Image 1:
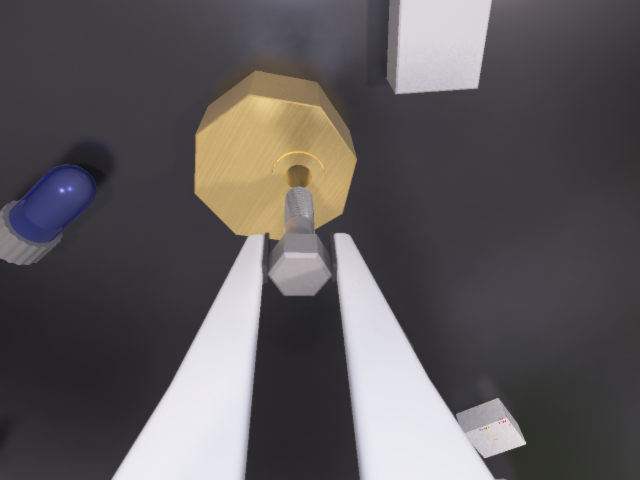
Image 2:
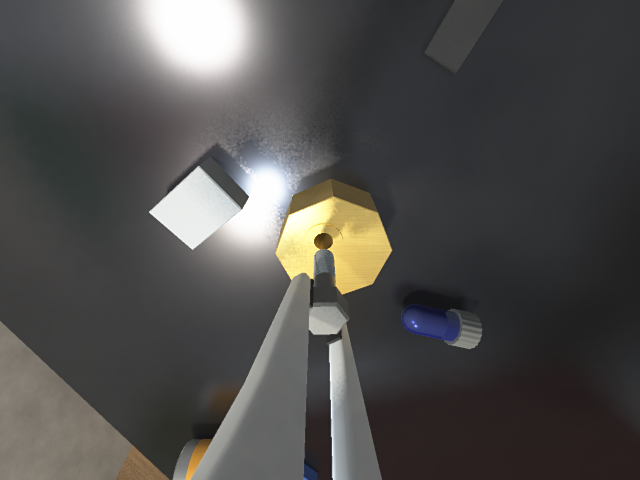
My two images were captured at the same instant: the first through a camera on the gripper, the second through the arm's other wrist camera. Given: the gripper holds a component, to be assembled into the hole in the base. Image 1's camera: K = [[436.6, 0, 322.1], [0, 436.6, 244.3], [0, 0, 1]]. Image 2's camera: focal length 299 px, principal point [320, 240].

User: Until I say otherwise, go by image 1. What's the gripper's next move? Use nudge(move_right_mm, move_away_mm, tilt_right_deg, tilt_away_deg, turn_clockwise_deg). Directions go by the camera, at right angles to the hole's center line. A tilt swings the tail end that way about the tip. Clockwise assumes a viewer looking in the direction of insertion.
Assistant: nudge(-0.1, 0.0, 0, 0, 0)
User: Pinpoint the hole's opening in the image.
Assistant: [298, 177]
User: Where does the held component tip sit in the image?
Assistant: [298, 198]
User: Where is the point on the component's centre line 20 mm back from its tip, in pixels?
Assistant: [299, 230]
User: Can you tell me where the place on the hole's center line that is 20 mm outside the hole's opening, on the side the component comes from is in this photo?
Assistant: [298, 204]
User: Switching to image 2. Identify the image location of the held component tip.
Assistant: [323, 257]
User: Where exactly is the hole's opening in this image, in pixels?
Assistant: [323, 241]
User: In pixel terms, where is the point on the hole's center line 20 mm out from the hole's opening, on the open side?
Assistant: [324, 262]
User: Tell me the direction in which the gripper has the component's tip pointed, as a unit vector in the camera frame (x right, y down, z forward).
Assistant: [0.00, -0.49, 0.87]
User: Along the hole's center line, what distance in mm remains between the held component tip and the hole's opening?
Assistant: 15.6 mm
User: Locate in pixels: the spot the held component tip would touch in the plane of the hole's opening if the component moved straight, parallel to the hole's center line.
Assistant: [323, 241]
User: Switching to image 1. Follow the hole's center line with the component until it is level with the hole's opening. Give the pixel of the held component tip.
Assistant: [298, 177]
